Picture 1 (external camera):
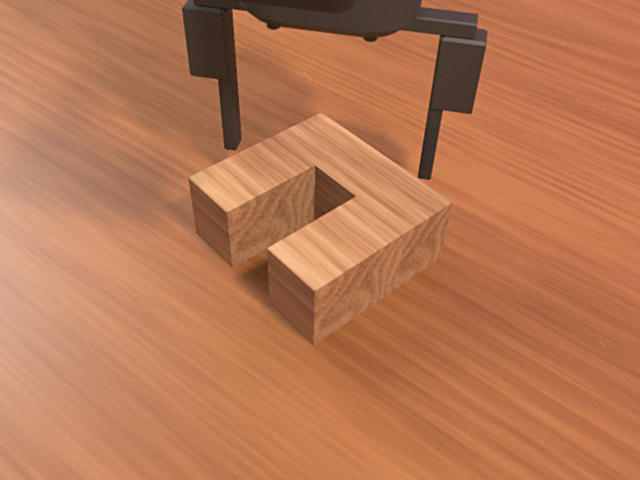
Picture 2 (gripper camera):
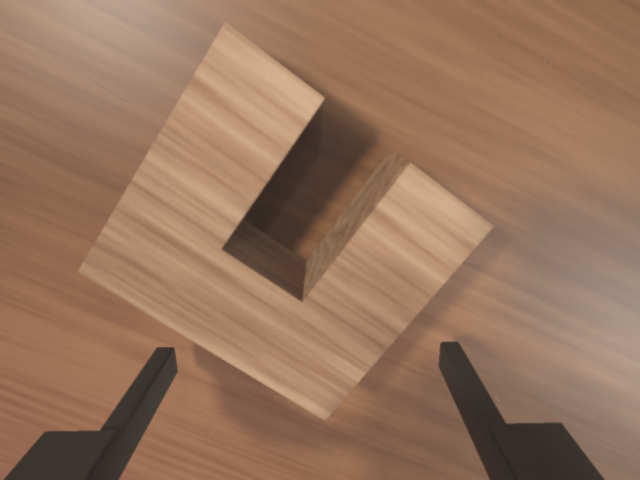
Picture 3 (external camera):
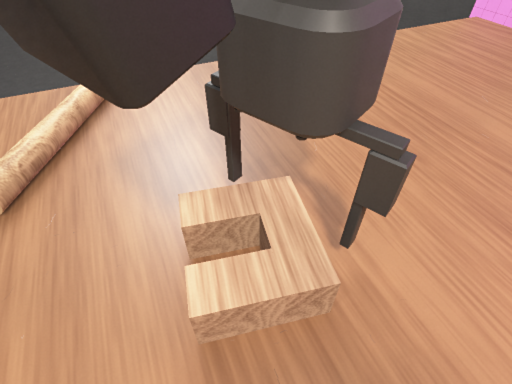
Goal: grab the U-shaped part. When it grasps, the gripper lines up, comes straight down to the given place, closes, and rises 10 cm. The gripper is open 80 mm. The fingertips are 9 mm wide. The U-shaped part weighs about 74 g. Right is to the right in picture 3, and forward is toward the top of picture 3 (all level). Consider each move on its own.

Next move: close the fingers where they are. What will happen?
It slips out as the fingers close.

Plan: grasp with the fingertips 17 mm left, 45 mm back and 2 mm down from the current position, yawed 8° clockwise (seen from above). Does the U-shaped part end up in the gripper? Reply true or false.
false

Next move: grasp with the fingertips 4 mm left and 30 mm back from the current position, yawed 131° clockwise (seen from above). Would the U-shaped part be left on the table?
No.

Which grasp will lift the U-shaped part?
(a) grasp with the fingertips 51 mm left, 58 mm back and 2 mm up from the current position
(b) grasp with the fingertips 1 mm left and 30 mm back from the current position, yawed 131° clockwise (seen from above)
(b)

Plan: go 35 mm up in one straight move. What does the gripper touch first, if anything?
Nothing

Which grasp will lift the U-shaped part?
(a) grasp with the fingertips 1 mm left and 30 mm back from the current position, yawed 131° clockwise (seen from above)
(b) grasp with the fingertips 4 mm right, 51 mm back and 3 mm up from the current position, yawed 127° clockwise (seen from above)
(a)

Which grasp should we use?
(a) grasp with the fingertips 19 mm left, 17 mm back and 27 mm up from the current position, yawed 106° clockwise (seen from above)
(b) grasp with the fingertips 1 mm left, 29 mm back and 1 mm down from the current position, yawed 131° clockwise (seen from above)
(b)

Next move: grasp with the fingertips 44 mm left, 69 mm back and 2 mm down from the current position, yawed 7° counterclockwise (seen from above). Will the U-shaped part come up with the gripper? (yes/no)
no

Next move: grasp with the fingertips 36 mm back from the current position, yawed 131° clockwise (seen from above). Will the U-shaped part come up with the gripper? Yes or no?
Yes

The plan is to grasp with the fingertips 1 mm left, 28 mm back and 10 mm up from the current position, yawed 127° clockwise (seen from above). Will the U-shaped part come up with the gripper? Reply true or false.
true
